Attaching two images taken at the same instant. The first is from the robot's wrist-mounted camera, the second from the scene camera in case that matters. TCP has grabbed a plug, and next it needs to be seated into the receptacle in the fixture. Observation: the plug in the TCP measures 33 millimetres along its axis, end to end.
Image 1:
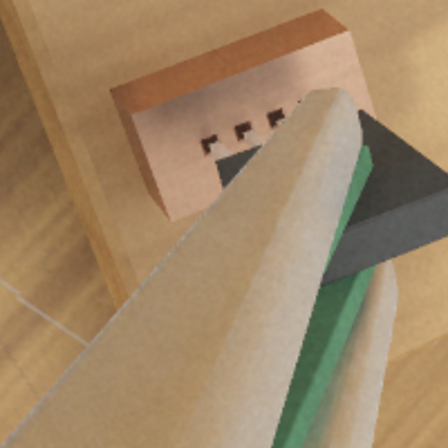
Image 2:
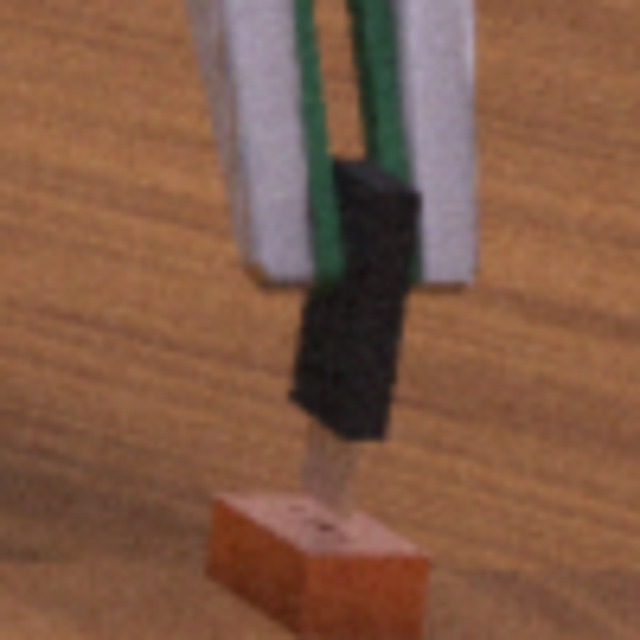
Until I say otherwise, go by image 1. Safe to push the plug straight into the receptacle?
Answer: No. Roll the plug 4° counterclockwise, as seen from its rear end. Then slide it straight in.
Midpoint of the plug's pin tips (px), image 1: [266, 130]
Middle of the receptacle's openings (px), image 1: [261, 125]
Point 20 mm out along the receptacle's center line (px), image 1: [328, 193]
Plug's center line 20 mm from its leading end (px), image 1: [338, 191]
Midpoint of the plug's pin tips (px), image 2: [324, 505]
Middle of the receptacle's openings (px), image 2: [320, 524]
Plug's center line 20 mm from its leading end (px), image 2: [354, 302]
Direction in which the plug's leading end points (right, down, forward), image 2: [-0.12, 0.97, 0.21]
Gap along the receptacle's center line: 1.8 mm
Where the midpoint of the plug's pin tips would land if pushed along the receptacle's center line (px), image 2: [322, 524]
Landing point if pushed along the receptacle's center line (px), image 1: [260, 124]
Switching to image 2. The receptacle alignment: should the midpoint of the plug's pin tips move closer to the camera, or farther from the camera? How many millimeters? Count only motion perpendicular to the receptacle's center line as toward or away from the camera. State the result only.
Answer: 0.1 mm closer
